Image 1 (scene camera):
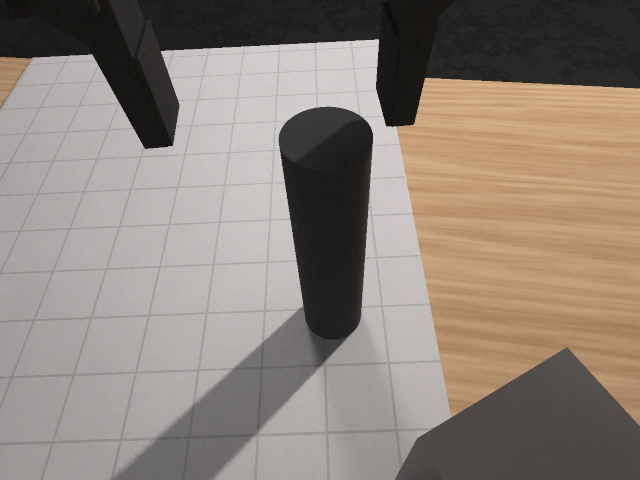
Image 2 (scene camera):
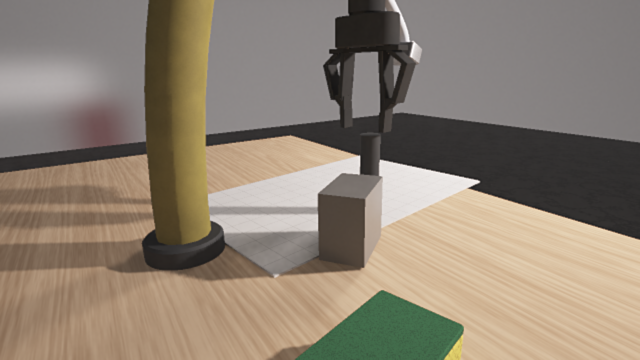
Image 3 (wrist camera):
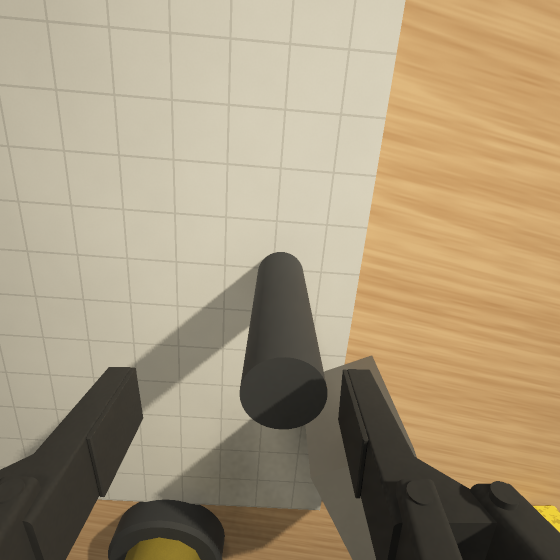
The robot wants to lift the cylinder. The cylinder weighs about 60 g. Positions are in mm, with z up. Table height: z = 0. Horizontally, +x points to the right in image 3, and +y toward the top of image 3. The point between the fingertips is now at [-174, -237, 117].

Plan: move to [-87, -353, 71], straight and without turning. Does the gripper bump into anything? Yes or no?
Yes
